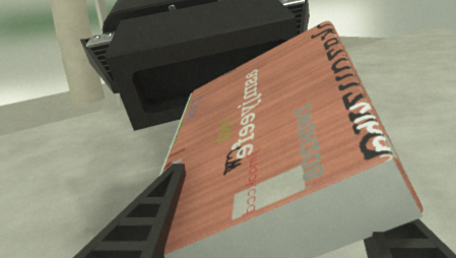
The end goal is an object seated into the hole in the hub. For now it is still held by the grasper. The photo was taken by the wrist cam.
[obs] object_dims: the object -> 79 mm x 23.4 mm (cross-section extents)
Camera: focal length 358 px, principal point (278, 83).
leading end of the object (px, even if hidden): (268, 75)
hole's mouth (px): (216, 76)
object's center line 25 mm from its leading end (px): (268, 101)
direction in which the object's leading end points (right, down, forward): [-0.02, -0.47, 0.88]
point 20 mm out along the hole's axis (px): (221, 93)
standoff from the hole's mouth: 12.3 mm
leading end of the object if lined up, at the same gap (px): (219, 86)
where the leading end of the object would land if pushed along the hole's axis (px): (263, 65)
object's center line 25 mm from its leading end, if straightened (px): (281, 98)

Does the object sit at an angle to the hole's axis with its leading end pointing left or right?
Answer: right

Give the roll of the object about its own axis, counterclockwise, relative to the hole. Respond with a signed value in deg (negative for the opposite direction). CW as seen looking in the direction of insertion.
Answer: 22

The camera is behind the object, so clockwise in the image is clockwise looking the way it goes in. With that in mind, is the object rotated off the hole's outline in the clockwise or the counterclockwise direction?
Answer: It's rotated off in the counterclockwise direction.

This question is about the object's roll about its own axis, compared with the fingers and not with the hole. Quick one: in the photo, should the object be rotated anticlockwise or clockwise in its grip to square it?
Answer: It should be rotated clockwise in its grip.

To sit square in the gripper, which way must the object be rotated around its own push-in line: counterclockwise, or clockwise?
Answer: It must be rotated clockwise, by 30 degrees.

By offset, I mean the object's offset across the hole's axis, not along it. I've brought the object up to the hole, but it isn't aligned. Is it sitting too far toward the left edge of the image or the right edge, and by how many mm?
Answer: The right edge, 24.3 mm

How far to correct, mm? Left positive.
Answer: 24.3 mm
